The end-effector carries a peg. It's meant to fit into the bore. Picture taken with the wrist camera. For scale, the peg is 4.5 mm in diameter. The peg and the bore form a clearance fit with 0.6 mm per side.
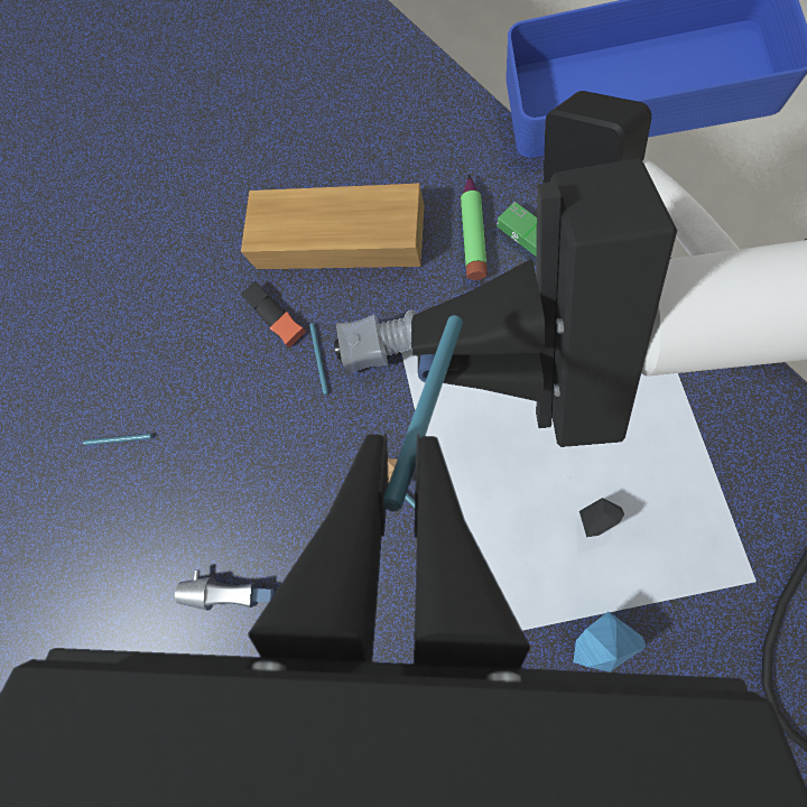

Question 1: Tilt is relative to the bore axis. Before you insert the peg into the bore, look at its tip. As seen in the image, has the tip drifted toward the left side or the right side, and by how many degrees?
The right side, 8 degrees
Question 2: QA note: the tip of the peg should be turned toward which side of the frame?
Left
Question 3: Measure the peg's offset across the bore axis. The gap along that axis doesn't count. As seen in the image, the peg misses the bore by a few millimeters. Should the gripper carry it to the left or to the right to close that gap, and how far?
To the left, 6 mm
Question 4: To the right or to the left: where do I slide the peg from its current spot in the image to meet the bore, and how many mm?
To the left, 6 mm
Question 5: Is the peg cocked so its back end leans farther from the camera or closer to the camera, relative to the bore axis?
closer
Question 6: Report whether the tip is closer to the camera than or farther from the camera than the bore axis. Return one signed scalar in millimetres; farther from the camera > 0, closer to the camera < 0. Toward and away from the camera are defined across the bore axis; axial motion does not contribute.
-36
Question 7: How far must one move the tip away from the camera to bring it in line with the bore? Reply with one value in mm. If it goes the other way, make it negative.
36
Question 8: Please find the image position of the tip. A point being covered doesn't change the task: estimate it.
(455, 320)
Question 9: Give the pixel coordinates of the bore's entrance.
(431, 376)
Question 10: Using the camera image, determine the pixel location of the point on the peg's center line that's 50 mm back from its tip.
(412, 445)
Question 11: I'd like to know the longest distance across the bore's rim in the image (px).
16 px
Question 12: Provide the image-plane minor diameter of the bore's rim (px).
10 px
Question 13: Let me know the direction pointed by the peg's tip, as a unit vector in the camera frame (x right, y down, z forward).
[0.27, -0.70, 0.66]
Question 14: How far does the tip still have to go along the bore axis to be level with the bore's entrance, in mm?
7 mm
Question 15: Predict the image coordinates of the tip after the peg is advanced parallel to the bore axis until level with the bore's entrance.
(457, 305)
